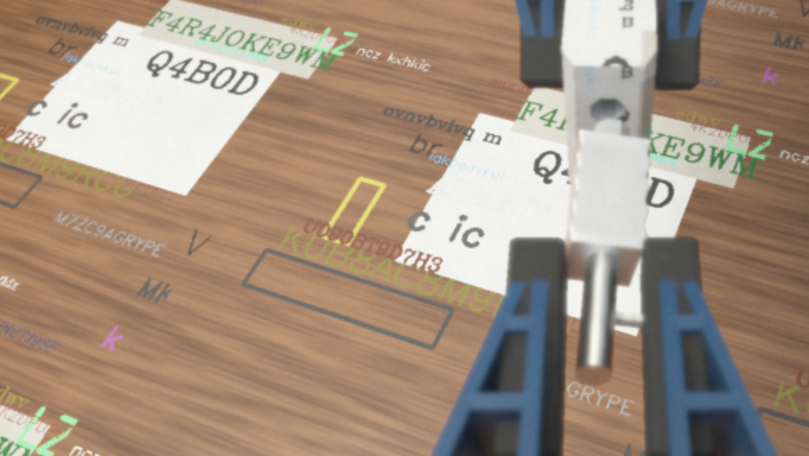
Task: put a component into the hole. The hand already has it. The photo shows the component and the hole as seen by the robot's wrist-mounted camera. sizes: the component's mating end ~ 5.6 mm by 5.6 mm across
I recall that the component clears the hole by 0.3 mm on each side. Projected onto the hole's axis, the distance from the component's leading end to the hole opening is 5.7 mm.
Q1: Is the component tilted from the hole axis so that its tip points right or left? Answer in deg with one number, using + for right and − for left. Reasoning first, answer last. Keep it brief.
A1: Tip at x=611, y=129
30 mm back along its center line: x=599, y=290
If it were straight, that would be at x=608, y=277
The difference has a component of 8.4 px left
At about 6.87 px/mm, that's 8.4 / 6.87 = 1.2 mm
Its tail end leans asin(1.2 / 30) = 2° that way, so its tip points right
Answer: 2

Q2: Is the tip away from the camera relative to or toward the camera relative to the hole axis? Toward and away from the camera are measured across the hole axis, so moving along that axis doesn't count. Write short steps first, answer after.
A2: Tip at x=611, y=129, hole at x=607, y=111
Gap along the axis ≈ 5.7 mm
Pushed straight in, it lands at x=612, y=105
Its miss has a component of 6.3 px toward the camera
Scale that way ≈ 4.31 px/mm
Offset = 6.3 / 4.31 = 1.5 mm
Answer: Toward

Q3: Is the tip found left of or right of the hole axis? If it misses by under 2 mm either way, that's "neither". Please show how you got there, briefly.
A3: Tip at x=611, y=129, hole at x=607, y=111
Gap along the axis ≈ 5.7 mm
Pushed straight in, it lands at x=612, y=105
Its miss has a component of 4.5 px right
Scale that way ≈ 5.84 px/mm
Offset = 4.5 / 5.84 = 0.8 mm
Answer: neither

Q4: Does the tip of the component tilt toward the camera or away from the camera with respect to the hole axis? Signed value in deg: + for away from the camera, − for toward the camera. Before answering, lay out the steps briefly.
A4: Tip at x=611, y=129
30 mm back along its center line: x=599, y=290
If it were straight, that would be at x=608, y=277
The difference has a component of 14.9 px away from the camera
At about 3.89 px/mm, that's 14.9 / 3.89 = 3.8 mm
Its tail end leans asin(3.8 / 30) = 7° that way, so its tip points toward the camera
Answer: -7
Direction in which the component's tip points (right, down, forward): [0.06, -0.86, 0.51]
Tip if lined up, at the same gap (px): x=607, y=135
